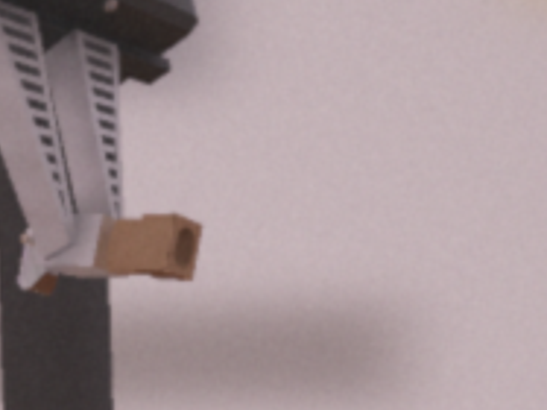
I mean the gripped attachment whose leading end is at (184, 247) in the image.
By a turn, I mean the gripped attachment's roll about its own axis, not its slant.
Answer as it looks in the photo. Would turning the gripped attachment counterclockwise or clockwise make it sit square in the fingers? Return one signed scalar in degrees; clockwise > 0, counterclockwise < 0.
-8
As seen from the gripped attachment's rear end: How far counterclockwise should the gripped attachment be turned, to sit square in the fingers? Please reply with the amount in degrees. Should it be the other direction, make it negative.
-8
